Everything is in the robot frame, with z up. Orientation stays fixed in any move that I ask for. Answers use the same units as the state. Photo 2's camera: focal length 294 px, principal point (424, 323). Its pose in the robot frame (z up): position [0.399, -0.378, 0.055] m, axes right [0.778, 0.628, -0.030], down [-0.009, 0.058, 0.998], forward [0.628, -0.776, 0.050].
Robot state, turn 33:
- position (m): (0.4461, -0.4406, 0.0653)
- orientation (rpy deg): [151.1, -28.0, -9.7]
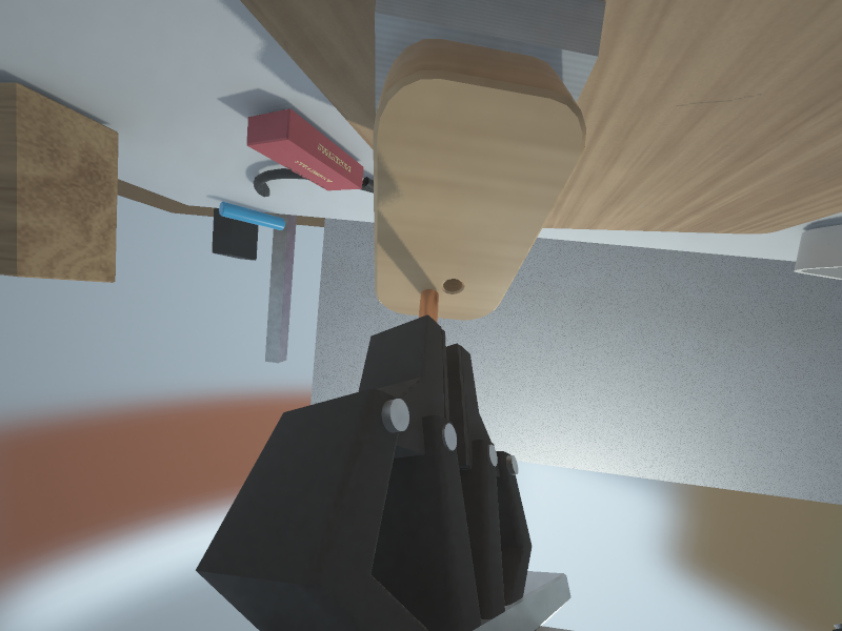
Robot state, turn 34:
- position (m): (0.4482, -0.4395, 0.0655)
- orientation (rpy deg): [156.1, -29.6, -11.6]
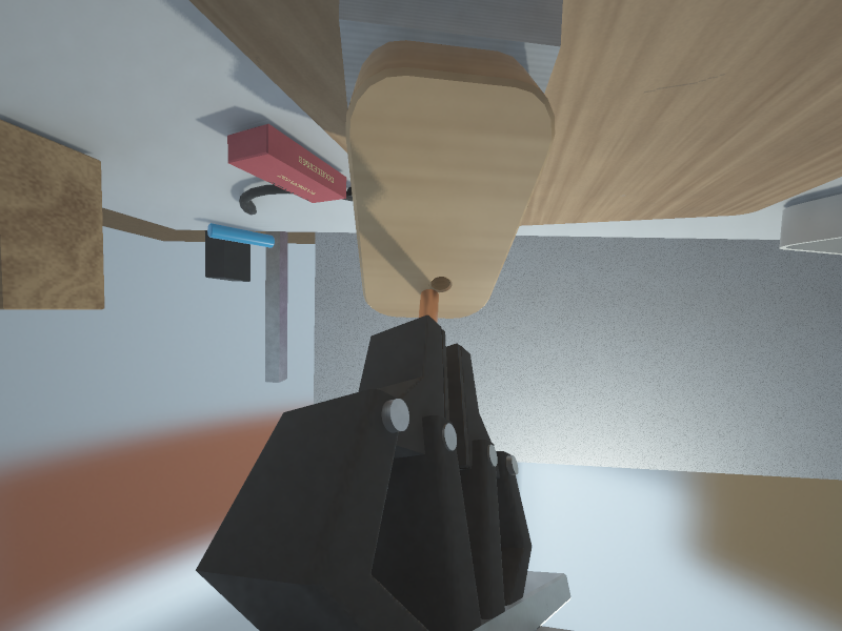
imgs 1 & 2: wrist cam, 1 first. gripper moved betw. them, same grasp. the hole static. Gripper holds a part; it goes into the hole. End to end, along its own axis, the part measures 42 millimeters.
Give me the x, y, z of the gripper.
(0.4482, -0.4395, 0.0655)
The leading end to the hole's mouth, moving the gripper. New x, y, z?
(0.4490, -0.4355, 0.0626)
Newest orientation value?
[156.1, -29.6, -11.6]
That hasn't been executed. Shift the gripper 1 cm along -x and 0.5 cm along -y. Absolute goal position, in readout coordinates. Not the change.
(0.4382, -0.4445, 0.0655)
